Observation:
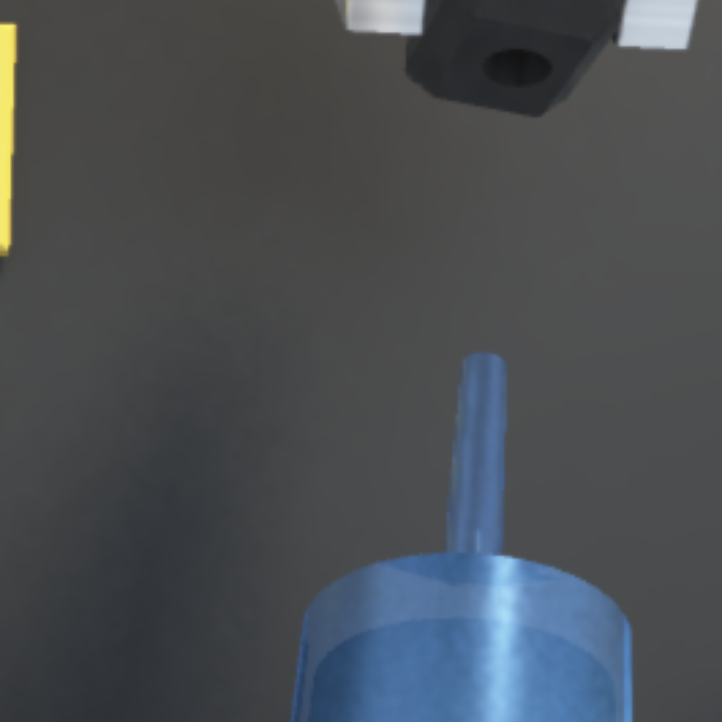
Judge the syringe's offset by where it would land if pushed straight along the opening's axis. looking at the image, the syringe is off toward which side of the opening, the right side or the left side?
the left side

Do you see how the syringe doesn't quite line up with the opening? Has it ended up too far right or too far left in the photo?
It's ended up too far left.

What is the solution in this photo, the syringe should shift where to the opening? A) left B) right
B

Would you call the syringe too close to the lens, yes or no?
Yes

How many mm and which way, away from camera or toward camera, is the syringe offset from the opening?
0.7 mm toward the camera.

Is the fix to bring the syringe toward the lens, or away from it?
Away from the lens, 0.7 mm.

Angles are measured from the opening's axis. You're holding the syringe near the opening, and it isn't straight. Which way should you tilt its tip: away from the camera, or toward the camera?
toward

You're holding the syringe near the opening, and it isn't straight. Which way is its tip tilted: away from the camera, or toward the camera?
away
